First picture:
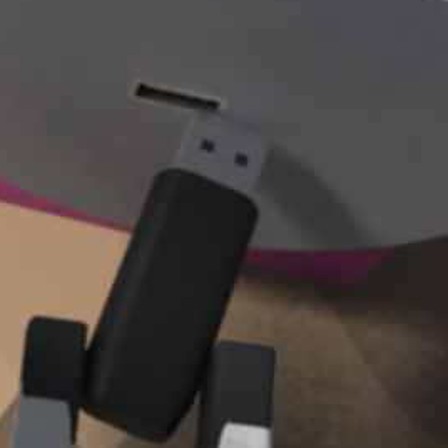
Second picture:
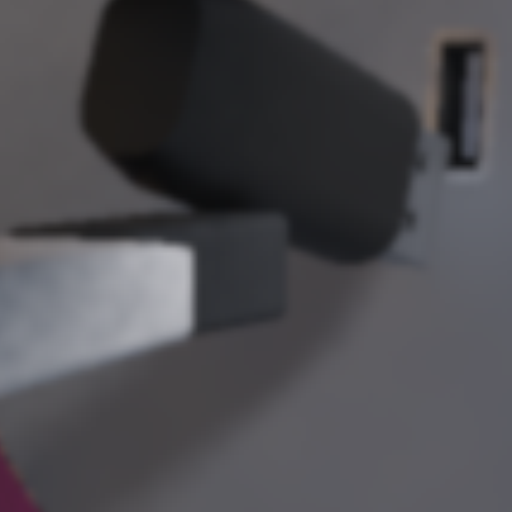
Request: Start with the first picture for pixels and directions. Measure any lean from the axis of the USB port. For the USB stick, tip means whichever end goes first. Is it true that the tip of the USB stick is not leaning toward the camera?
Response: Yes

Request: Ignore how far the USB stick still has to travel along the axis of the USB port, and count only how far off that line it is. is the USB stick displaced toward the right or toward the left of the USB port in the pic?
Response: toward the right

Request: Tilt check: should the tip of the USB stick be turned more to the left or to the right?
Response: left

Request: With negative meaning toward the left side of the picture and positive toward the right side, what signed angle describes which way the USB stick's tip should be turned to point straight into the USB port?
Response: -8°

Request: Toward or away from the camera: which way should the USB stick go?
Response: Toward the camera

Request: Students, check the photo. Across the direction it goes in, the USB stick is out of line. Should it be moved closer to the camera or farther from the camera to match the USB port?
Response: Closer

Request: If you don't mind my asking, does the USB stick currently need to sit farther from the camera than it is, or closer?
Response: closer

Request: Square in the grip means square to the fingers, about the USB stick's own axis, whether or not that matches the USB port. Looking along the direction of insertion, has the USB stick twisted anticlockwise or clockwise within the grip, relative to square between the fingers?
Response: clockwise

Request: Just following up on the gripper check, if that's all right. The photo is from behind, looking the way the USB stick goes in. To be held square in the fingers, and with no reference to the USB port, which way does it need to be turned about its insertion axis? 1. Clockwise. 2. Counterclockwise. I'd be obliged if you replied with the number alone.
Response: 2
